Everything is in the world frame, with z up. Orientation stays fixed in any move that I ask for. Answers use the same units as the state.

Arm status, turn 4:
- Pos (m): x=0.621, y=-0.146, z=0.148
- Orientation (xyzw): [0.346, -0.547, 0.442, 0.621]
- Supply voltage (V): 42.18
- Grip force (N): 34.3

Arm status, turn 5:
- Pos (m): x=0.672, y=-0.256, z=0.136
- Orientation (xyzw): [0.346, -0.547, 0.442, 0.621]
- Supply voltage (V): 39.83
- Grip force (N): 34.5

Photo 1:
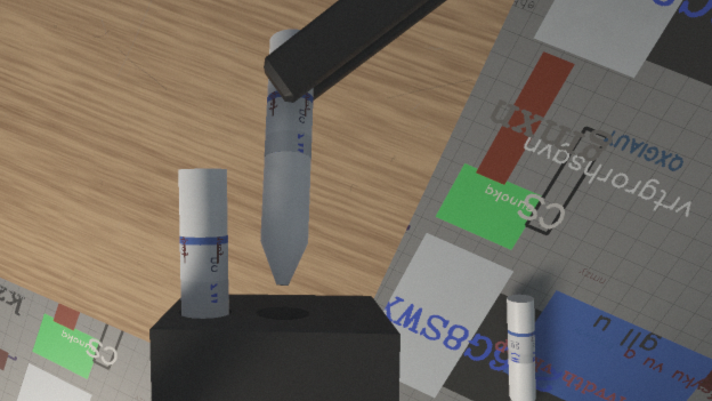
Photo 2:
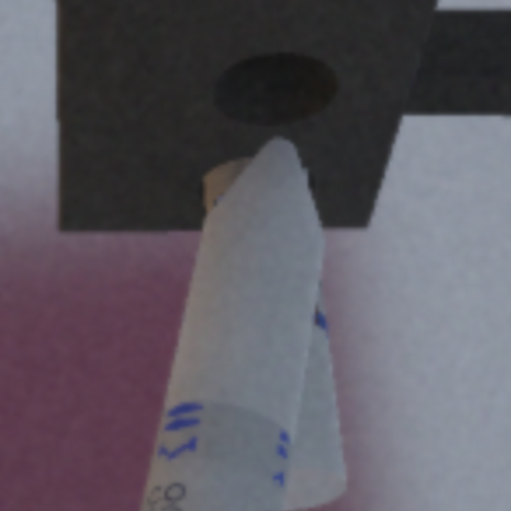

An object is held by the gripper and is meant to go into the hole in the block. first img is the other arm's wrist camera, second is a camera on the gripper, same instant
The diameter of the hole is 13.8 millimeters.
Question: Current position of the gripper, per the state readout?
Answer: x=0.672, y=-0.256, z=0.136

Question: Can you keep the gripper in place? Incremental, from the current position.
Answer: x=0.000, y=0.000, z=0.000
